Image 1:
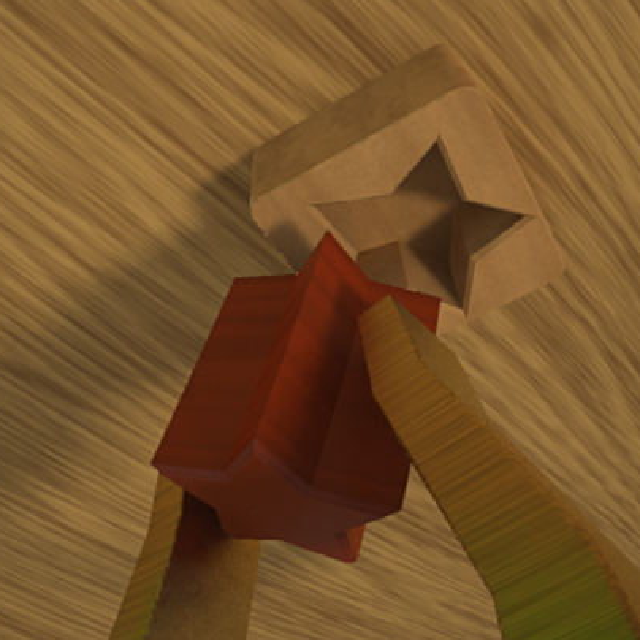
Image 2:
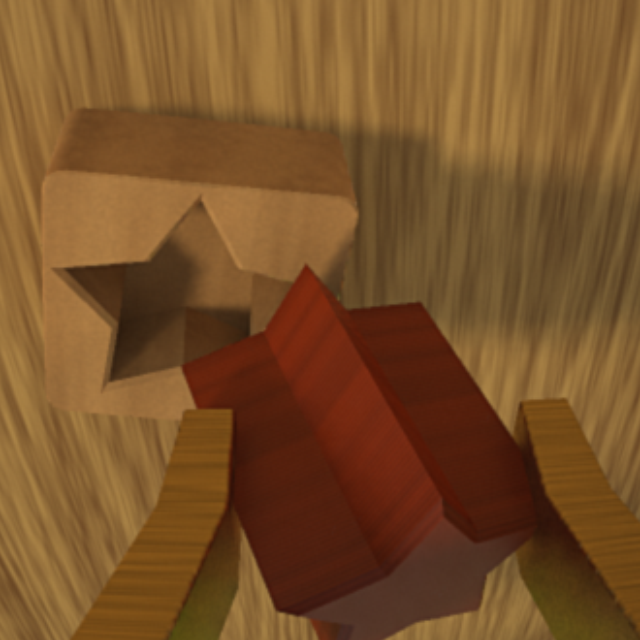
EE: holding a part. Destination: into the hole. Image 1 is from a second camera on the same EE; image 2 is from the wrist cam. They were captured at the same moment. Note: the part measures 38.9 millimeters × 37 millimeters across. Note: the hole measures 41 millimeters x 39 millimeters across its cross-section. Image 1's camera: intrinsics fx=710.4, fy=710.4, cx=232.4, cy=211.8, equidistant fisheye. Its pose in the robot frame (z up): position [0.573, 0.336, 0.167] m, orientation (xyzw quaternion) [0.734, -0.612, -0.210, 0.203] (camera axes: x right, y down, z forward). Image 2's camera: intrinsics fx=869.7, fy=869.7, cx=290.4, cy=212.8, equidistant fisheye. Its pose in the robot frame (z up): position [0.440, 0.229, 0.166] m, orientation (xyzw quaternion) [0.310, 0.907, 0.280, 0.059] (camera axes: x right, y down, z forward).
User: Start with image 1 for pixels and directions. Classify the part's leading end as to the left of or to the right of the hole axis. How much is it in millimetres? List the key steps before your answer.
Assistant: Leading end at (338, 306), hole at (418, 243)
Gap along the axis ≈ 7.2 mm
Pushed straight in, it lands at (336, 282)
Its miss has a component of 87.2 px to the left
Scale that way ≈ 5.16 px/mm
Offset = 87.2 / 5.16 = 16.9 mm
Answer: 16.9 mm left
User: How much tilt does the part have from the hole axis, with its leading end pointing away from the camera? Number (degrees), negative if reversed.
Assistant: -4
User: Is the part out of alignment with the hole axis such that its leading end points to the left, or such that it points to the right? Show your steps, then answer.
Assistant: Leading end at (338, 306)
30 mm back along its center line: (297, 439)
If it were straight, that would be at (348, 431)
The difference has a component of 53.1 px to the left
At about 6.21 px/mm, that's 53.1 / 6.21 = 8.6 mm
Its rear end leans asin(8.6 / 30) = 17° that way, so its leading end points to the right
Answer: right
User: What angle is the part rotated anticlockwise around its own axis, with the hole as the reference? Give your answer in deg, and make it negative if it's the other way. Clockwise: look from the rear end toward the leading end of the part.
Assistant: 10
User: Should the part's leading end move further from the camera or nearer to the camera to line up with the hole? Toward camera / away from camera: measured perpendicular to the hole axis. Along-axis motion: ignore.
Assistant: nearer
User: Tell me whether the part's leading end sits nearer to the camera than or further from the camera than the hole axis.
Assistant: further
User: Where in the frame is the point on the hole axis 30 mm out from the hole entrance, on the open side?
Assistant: (445, 355)
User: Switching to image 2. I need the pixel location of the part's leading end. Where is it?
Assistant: (302, 356)
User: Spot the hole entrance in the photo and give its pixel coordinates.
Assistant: (188, 316)
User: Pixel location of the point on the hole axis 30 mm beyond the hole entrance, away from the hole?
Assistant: (183, 458)
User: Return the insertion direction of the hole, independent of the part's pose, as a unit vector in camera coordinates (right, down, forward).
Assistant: [-0.07, -0.54, 0.84]
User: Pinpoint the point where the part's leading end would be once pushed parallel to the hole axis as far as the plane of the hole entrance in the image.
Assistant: (298, 326)
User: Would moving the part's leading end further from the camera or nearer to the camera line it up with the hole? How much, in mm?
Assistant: 3.0 mm nearer
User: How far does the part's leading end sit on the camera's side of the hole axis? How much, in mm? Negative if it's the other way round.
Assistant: -3.0
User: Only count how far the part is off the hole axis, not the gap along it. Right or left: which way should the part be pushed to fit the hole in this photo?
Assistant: It should be pushed to the left.
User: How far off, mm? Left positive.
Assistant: -17.7 mm
